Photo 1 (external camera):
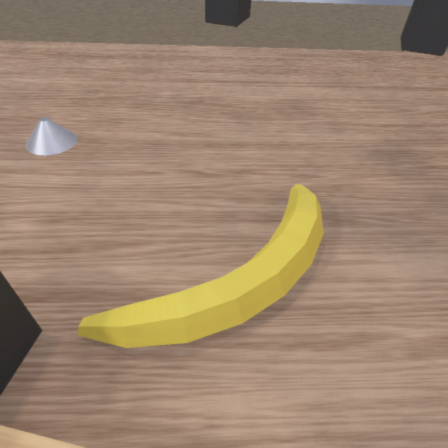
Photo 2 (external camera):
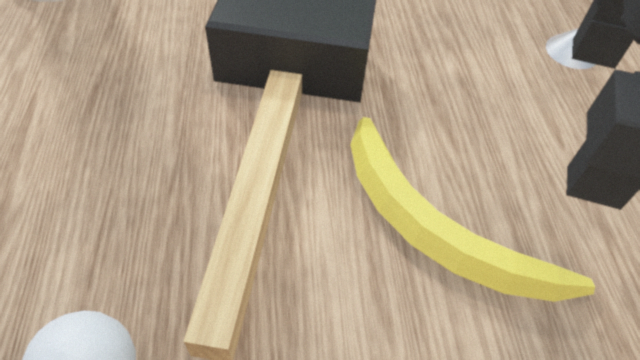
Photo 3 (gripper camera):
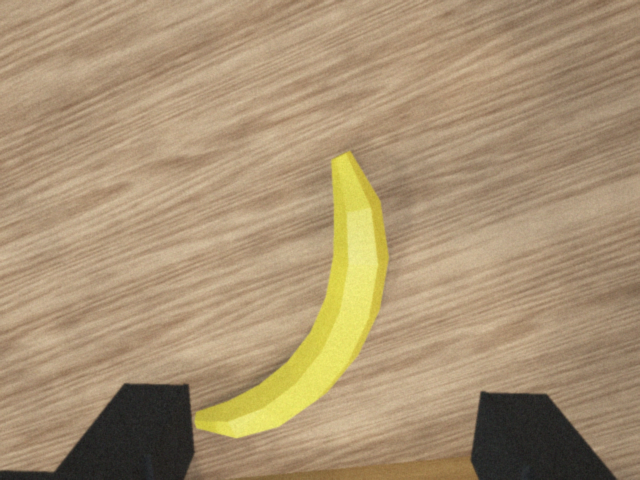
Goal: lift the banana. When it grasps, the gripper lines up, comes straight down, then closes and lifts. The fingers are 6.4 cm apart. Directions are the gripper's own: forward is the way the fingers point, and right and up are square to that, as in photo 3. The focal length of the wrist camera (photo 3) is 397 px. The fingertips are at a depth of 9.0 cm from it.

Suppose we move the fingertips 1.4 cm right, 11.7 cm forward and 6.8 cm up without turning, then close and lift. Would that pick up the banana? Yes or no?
No

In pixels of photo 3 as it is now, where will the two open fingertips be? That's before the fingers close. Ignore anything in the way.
(293, 117) and (432, 120)

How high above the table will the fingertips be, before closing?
0.6 cm

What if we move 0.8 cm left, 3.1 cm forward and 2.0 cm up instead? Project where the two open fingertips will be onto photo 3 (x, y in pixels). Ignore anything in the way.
(194, 285) and (416, 289)

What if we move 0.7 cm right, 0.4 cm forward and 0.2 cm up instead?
(228, 400) and (501, 407)

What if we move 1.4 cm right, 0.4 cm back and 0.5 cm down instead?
(252, 454) and (545, 462)
